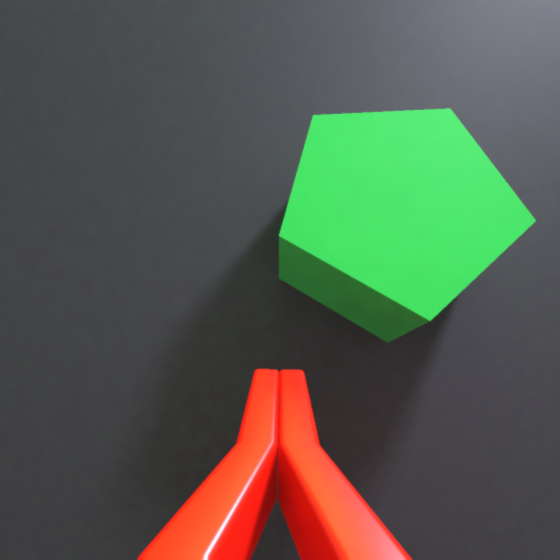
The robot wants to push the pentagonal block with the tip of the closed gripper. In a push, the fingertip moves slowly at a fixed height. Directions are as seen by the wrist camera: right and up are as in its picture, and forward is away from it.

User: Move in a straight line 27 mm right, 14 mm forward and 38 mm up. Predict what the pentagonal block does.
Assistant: It slides along with almost no turn.

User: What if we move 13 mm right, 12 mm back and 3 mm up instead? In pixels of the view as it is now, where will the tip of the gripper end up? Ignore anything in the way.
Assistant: (335, 402)

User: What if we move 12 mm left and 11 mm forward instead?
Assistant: (240, 385)

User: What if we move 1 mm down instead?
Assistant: (278, 403)

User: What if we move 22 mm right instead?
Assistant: (358, 398)
